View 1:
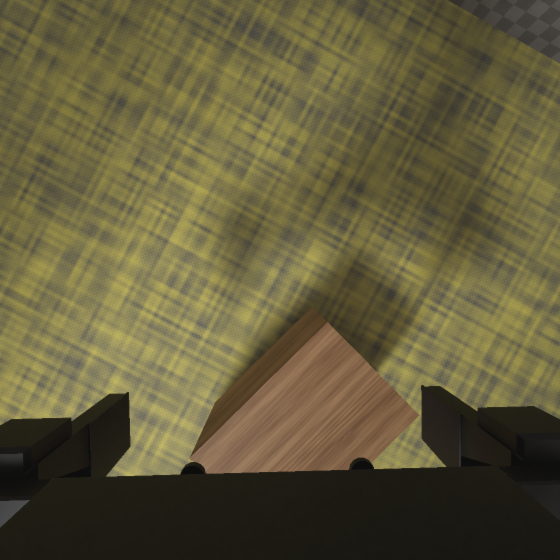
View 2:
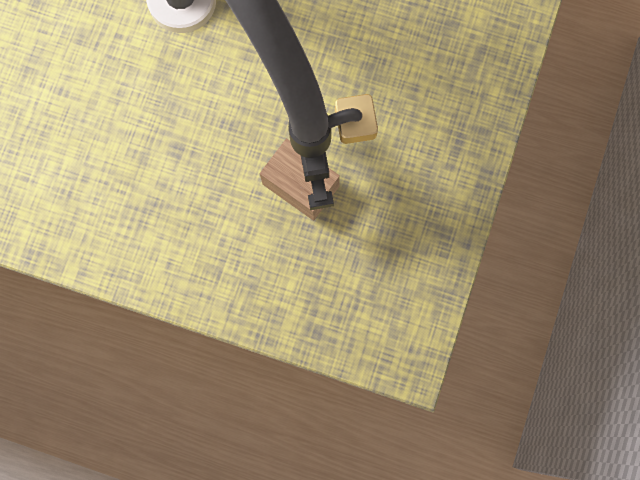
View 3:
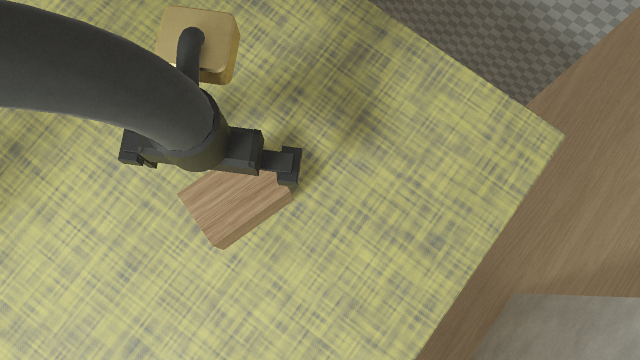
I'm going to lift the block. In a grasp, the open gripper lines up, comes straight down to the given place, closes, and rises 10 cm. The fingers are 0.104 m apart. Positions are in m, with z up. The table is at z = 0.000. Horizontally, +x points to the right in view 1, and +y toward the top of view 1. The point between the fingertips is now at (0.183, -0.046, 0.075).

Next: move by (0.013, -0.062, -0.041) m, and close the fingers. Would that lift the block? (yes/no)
no
